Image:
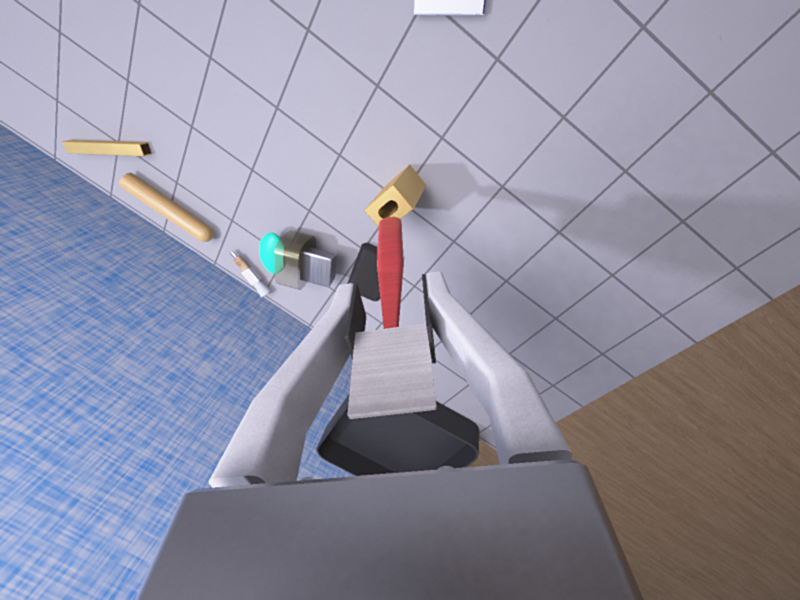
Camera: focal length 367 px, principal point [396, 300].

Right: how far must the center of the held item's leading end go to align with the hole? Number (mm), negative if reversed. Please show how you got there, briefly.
Leading end at [390, 220], hole at [388, 209]
Gap along the axis ≈ 16.1 mm
Pushed straight in, it lands at [395, 211]
Its miss has a component of 7.7 px right
Scale that way ≈ 1.5 px/mm
Offset = 7.7 / 1.5 = 5.1 mm
Final answer: -5.1
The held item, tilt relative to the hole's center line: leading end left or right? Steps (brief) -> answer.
Leading end at [390, 220]
50 mm back along its center line: [390, 266]
If it were straight, that would be at [367, 255]
The difference has a component of 22.2 px right
At about 1.91 px/mm, that's 22.2 / 1.91 = 11.6 mm
Its back end leans asin(11.6 / 50) = 13° that way, so its leading end points left
Final answer: left
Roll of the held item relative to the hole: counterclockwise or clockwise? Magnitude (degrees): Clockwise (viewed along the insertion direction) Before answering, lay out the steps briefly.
Across its leading end, its midline runs from [383, 221] to [396, 219]
Matched to the hole, that would run from [385, 224] to [395, 215]
So it's rolled about 33° clockwise
Final answer: clockwise, 33°
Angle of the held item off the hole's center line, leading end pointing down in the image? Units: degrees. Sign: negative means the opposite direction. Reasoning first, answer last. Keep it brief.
Leading end at [390, 220]
50 mm back along its center line: [390, 266]
If it were straight, that would be at [367, 255]
The difference has a component of 11.1 px down in the image
At about 1.77 px/mm, that's 11.1 / 1.77 = 6.3 mm
Its back end leans asin(6.3 / 50) = 7° that way, so its leading end points up in the image
Final answer: -7
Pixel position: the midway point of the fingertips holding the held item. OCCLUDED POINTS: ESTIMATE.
[393, 295]
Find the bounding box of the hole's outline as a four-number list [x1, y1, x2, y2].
[378, 200, 398, 219]
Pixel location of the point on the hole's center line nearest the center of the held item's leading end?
[382, 218]
